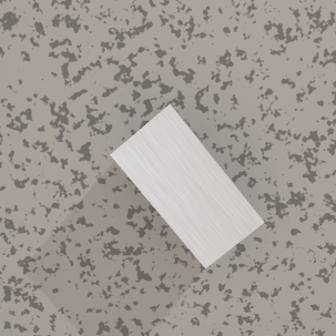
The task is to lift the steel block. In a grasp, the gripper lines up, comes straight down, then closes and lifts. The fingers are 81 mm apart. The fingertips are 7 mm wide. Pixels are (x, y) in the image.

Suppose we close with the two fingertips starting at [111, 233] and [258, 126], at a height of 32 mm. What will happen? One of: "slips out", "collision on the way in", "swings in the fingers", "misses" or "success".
success
